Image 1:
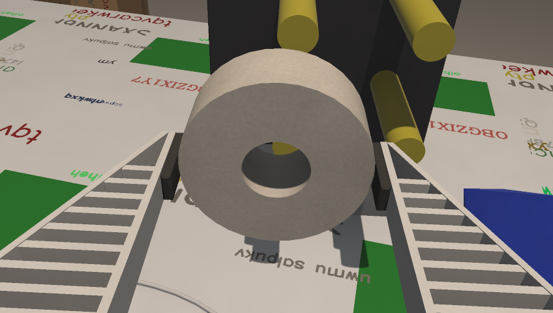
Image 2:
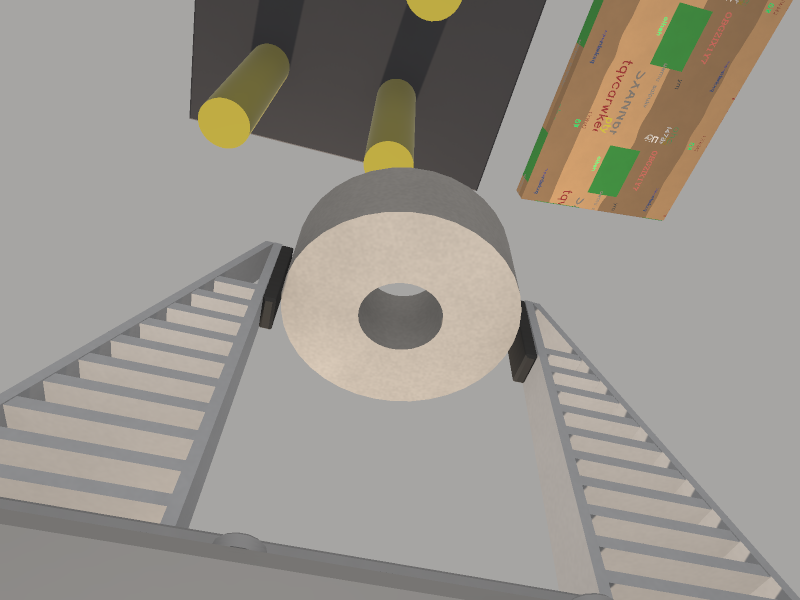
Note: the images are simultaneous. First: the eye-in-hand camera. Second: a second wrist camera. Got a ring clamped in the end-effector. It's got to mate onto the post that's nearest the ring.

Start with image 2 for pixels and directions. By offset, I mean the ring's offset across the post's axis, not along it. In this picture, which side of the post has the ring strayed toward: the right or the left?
It has strayed toward the right.
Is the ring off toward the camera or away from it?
toward
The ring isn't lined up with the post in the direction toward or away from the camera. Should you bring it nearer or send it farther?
Farther
